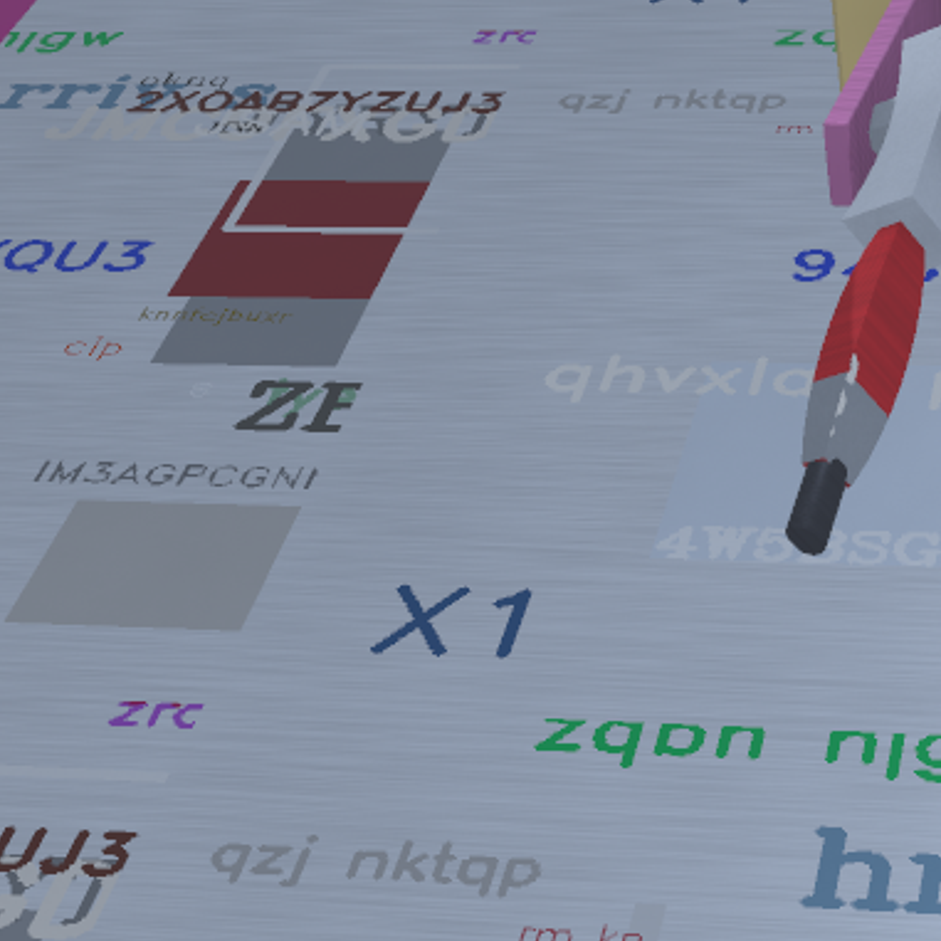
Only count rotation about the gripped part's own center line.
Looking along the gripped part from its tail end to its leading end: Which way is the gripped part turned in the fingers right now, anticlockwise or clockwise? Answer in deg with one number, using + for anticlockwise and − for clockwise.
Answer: -27
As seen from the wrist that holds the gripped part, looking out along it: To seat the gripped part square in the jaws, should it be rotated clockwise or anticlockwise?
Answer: Anticlockwise
